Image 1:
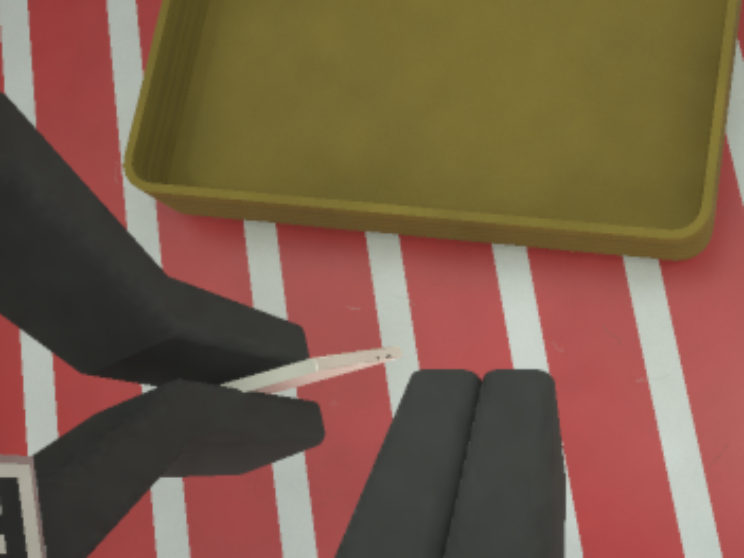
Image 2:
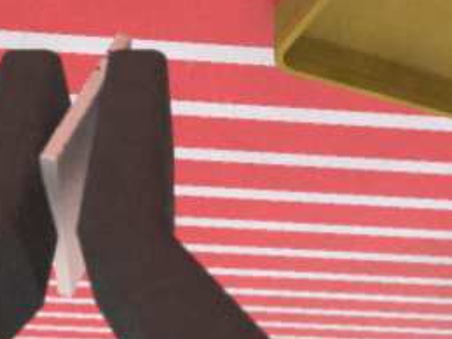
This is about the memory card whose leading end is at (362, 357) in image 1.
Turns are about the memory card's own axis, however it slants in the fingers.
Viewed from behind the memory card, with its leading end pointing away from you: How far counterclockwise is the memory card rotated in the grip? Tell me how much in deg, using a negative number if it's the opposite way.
-15
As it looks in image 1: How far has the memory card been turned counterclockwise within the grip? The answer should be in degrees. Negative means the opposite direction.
15
